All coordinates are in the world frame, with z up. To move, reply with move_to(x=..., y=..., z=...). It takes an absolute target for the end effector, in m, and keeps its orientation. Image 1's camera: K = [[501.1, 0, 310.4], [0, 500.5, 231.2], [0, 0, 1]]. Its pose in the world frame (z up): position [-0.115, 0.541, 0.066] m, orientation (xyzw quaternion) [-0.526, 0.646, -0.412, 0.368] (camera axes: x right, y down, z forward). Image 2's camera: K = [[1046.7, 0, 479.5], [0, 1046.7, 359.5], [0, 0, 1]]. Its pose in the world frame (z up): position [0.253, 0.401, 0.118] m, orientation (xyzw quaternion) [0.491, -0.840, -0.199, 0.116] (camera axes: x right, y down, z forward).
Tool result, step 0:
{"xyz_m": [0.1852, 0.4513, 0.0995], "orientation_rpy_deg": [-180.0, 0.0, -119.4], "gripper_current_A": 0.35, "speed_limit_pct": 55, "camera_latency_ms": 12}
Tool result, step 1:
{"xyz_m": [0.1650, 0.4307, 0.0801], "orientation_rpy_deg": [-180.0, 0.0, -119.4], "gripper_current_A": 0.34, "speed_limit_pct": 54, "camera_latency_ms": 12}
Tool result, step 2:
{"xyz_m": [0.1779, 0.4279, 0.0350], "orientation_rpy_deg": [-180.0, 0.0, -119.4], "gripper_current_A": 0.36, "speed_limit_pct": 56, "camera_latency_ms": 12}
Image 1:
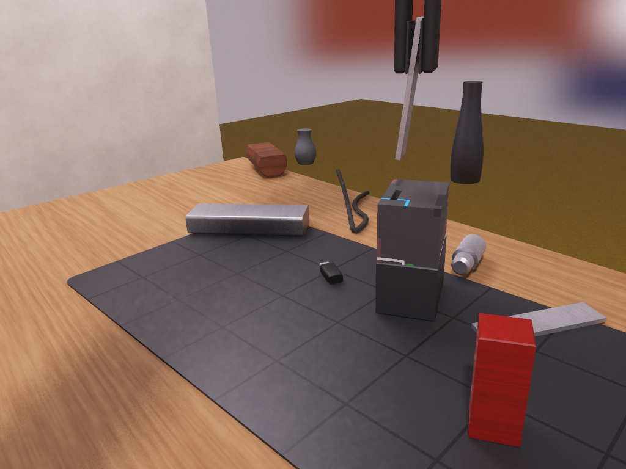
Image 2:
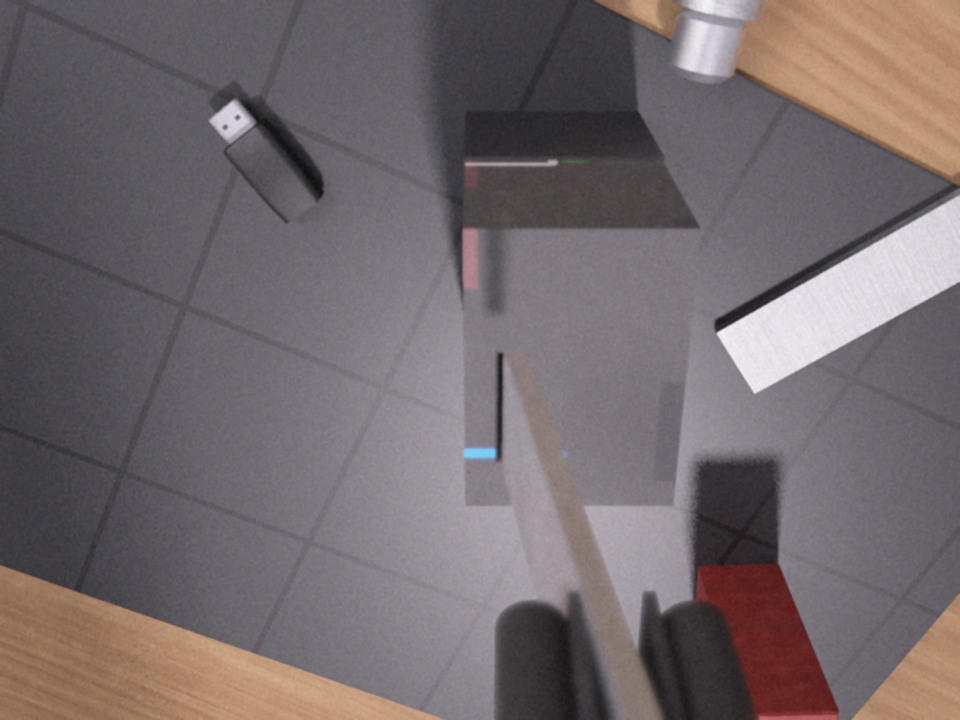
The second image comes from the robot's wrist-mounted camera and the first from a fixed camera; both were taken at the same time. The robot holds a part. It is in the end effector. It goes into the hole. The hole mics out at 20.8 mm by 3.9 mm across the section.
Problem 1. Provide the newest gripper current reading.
0.36 A

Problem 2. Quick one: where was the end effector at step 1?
[0.1650, 0.4307, 0.0801]

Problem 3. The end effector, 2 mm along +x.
move_to(x=0.1799, y=0.4279, z=0.0350)
